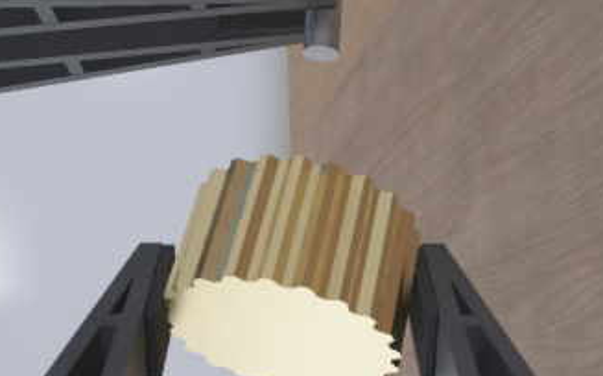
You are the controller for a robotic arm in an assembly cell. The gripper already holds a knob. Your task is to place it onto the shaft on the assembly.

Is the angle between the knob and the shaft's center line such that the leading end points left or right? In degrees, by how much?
right, 8°
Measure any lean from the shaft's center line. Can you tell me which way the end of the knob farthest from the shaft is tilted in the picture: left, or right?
Left
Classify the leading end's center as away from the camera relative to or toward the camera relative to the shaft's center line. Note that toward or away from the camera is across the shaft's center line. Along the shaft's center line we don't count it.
toward
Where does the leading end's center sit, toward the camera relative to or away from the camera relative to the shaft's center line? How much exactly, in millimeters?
toward, 3.6 mm
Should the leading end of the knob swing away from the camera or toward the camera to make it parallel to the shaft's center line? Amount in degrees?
toward, 15°
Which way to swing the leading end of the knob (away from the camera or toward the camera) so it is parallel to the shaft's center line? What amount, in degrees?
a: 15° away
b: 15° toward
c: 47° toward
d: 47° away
b
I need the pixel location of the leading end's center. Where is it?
(308, 221)
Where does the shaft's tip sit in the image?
(320, 54)
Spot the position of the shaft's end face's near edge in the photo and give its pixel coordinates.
(321, 46)
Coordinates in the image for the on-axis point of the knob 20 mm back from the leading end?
(279, 338)
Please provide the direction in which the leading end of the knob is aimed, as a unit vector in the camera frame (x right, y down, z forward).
[0.20, -0.76, 0.61]
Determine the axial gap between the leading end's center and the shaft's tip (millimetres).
31.1 mm
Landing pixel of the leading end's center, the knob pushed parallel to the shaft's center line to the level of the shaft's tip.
(321, 44)
